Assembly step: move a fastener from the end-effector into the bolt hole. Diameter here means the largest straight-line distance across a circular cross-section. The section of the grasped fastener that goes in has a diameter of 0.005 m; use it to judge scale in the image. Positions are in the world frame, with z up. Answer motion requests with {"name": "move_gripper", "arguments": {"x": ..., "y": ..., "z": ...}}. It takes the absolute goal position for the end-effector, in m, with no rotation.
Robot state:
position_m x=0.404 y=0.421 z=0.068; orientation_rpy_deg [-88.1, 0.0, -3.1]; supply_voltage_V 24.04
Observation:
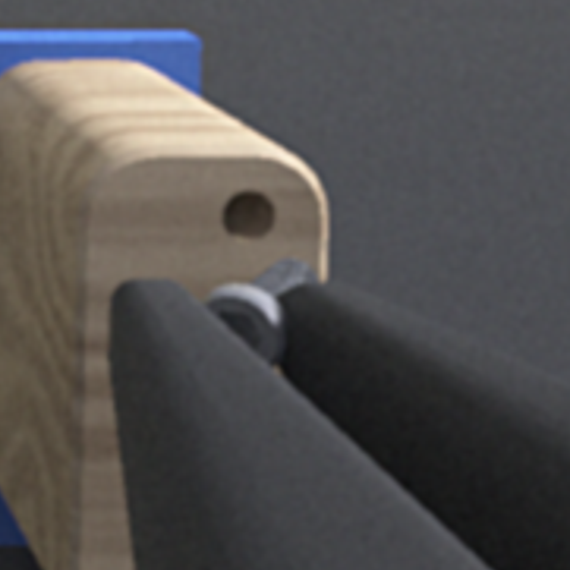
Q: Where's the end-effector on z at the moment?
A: 0.068
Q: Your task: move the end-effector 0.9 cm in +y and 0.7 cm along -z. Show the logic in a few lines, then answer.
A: Now at x=0.404 y=0.421 z=0.068
Move by x=0.000 y=0.009 z=-0.007
x: 0.404 + 0.000 = 0.404
y: 0.421 + 0.009 = 0.430
z: 0.068 - 0.007 = 0.061
Answer: {"name": "move_gripper", "arguments": {"x": 0.404, "y": 0.430, "z": 0.061}}
